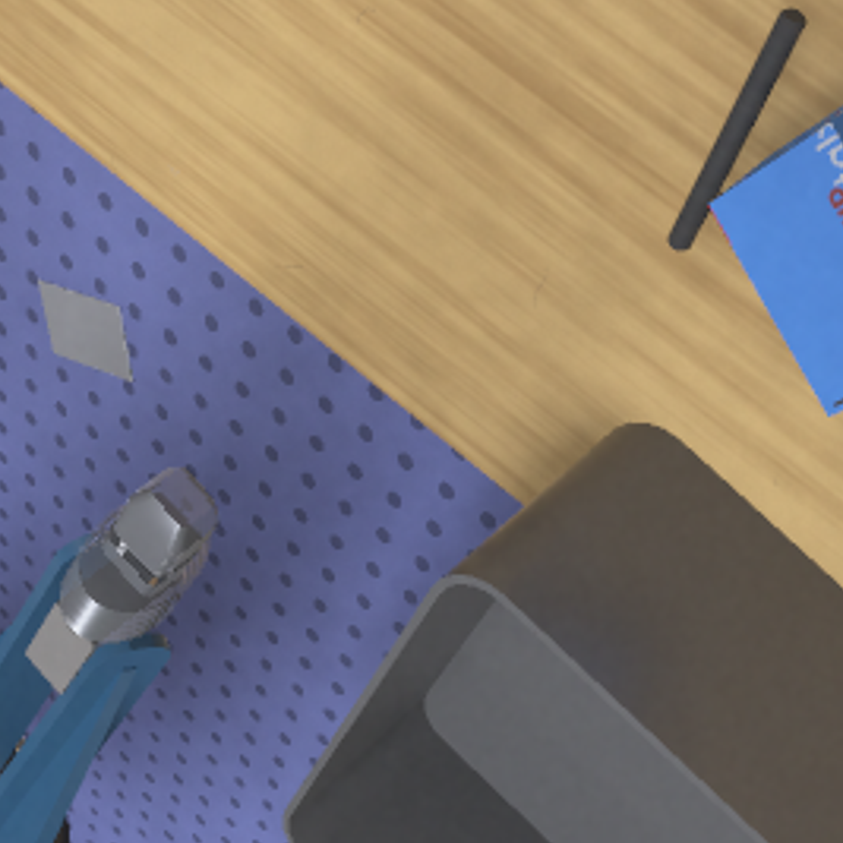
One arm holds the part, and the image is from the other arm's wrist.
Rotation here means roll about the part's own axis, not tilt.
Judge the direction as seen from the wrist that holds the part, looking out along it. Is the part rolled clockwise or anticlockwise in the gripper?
Clockwise
